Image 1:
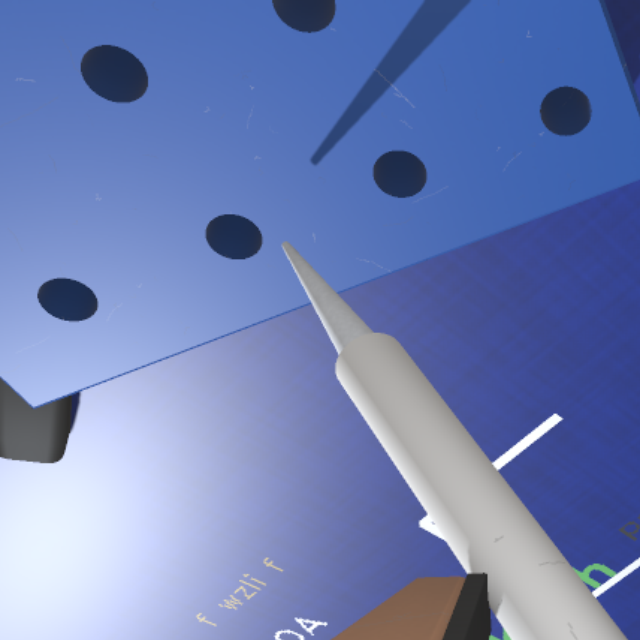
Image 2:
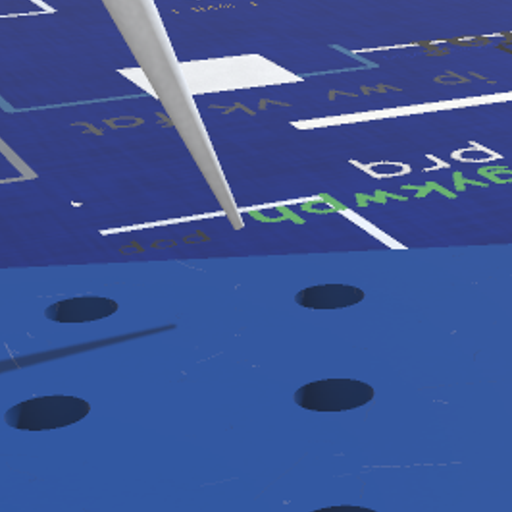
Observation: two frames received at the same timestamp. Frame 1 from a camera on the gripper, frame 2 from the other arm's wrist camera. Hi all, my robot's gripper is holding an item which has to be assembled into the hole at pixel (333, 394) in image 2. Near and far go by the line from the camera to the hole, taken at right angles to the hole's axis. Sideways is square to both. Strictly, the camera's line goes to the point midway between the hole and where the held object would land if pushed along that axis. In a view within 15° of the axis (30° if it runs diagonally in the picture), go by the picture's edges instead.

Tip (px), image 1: (285, 245)
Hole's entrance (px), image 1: (114, 74)
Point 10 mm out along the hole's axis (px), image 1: (100, 102)
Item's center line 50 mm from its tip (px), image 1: (408, 416)
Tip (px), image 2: (239, 227)
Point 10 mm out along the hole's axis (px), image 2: (326, 307)
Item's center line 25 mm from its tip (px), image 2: (141, 26)
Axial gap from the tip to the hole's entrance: 9.3 mm
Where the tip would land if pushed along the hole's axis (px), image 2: (247, 300)
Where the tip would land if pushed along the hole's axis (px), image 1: (290, 216)

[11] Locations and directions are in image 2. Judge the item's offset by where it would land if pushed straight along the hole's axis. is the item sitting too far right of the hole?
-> no

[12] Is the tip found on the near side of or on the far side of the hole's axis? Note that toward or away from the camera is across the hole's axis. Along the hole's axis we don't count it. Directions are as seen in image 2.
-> Far side

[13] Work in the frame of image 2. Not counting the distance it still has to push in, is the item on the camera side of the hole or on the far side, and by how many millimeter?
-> On the far side, 30.0 mm.

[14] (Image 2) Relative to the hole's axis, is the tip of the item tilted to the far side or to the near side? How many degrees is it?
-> Near side, 7.4°

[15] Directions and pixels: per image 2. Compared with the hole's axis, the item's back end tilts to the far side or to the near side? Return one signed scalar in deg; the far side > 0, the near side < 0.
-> 7.4

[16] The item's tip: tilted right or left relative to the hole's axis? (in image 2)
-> Right

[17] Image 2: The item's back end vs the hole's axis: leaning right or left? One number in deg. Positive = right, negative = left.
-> -20.2

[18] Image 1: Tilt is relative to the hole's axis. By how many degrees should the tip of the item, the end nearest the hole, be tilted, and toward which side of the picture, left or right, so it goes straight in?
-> 18.7° to the right

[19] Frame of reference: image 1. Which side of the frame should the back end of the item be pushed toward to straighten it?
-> Left
